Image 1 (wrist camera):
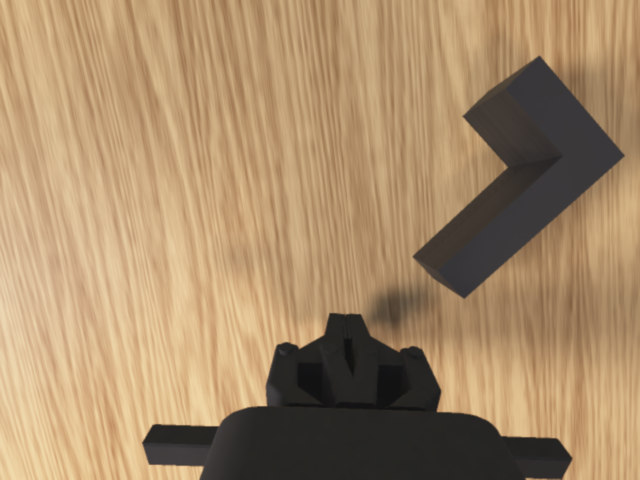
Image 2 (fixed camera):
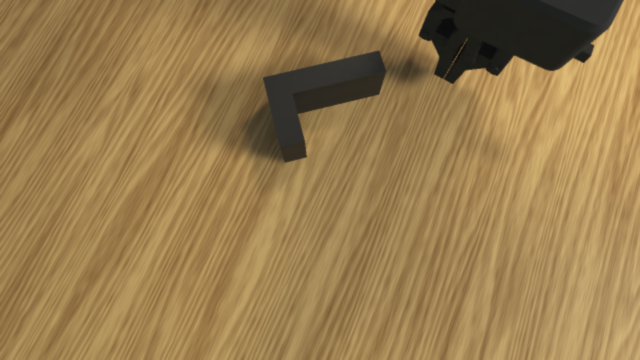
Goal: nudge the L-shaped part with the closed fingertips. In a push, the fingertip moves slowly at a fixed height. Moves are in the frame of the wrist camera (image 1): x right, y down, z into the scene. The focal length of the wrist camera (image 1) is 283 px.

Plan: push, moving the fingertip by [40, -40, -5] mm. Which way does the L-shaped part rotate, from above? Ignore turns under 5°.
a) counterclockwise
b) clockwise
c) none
c

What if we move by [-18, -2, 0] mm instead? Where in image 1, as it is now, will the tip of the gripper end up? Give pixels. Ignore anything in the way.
[302, 331]

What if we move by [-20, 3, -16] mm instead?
[294, 357]

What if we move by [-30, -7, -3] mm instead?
[272, 322]
